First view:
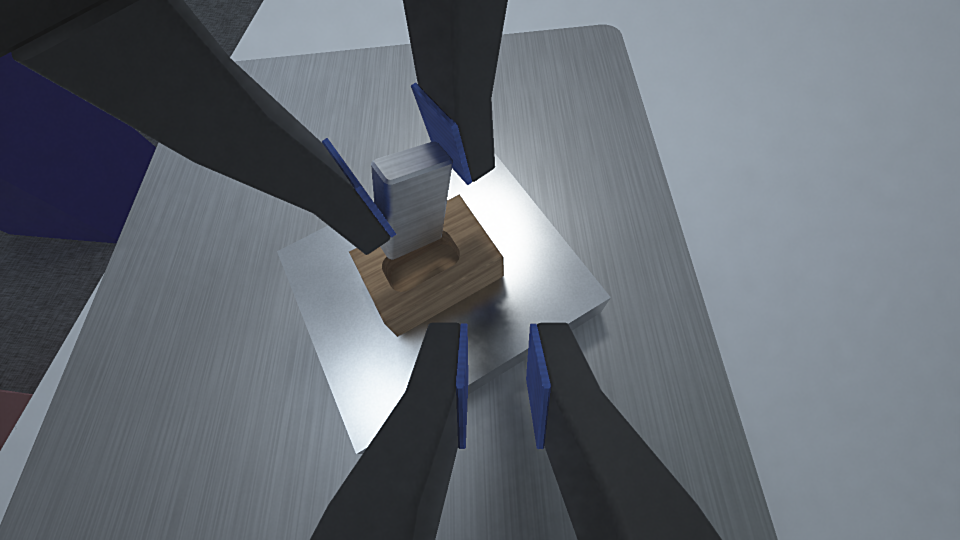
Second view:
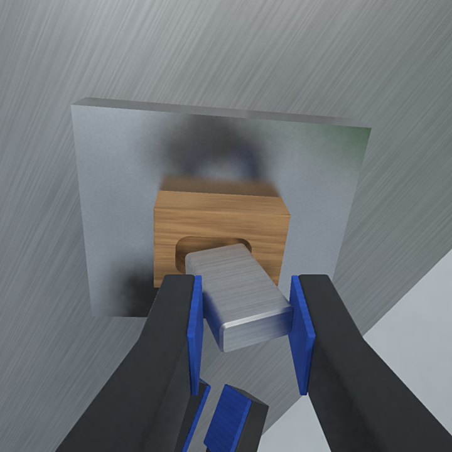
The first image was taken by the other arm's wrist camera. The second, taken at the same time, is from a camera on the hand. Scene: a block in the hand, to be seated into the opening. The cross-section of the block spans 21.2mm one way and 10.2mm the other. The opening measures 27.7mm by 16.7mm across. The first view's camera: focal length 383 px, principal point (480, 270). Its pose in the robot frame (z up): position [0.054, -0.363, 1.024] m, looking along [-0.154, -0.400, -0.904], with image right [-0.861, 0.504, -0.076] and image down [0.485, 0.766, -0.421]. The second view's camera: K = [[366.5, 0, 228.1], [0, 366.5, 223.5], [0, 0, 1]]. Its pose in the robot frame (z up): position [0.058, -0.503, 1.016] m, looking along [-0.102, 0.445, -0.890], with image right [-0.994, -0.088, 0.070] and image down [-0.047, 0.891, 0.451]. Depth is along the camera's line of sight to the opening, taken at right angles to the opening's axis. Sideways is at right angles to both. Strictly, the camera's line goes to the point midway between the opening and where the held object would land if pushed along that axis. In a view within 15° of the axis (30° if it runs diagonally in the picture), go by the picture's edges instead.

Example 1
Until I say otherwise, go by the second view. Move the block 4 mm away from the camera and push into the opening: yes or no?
No. Swing the block's rear end 16° left and 2° towards the camera, pivoting on its leading end. Turn it 5° clockwise, as seen from its rear end. Then make that move, and guide it straight in.
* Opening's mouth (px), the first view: (420, 259)
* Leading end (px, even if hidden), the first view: (410, 239)
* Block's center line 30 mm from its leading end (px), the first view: (412, 175)
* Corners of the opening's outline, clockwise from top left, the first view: (377, 260), (443, 225), (465, 258), (396, 297)
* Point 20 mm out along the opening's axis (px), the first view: (407, 231)
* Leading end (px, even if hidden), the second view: (215, 259)
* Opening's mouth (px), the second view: (213, 257)
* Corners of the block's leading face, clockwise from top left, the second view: (186, 254), (241, 243), (241, 264), (187, 275)
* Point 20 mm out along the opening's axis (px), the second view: (215, 290)
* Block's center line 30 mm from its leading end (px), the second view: (250, 317)
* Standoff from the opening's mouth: 8 mm
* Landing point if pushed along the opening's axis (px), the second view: (214, 246)
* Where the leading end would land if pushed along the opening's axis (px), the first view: (415, 250)
